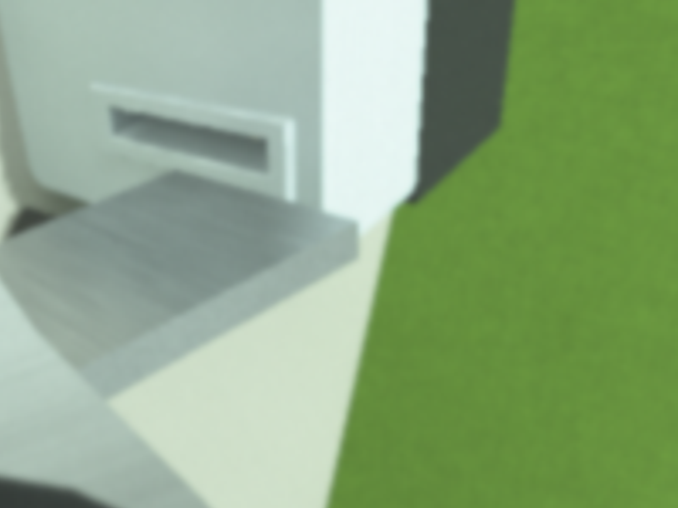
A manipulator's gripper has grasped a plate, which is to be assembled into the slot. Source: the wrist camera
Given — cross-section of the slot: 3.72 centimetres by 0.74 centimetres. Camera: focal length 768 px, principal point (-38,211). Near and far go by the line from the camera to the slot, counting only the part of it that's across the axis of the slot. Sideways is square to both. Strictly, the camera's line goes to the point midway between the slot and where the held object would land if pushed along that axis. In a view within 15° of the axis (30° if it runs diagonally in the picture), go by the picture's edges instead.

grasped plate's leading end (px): (258,208)
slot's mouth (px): (180,138)
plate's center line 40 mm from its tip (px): (68,299)
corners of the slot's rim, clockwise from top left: (106,106), (265,140), (267,177), (111,137)
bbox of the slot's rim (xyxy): [106, 106, 267, 177]
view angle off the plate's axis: 46 degrees
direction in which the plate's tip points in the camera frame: [0.84, -0.33, 0.42]
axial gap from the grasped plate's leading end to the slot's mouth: 11.2 mm
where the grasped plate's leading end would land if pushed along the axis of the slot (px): (296,179)
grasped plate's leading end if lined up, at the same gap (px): (142,163)
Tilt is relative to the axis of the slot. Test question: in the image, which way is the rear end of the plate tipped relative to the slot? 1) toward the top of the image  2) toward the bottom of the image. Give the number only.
1
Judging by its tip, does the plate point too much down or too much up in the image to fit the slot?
down
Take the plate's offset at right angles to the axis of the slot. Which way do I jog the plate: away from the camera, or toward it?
away
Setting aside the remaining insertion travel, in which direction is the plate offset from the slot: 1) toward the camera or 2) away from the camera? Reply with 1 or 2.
1
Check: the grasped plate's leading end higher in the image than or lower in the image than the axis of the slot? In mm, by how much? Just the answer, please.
lower, 18.1 mm
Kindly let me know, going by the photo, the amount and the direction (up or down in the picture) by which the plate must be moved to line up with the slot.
Up, 18.1 mm
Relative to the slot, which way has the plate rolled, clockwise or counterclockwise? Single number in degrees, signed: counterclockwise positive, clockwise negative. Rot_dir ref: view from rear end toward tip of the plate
3
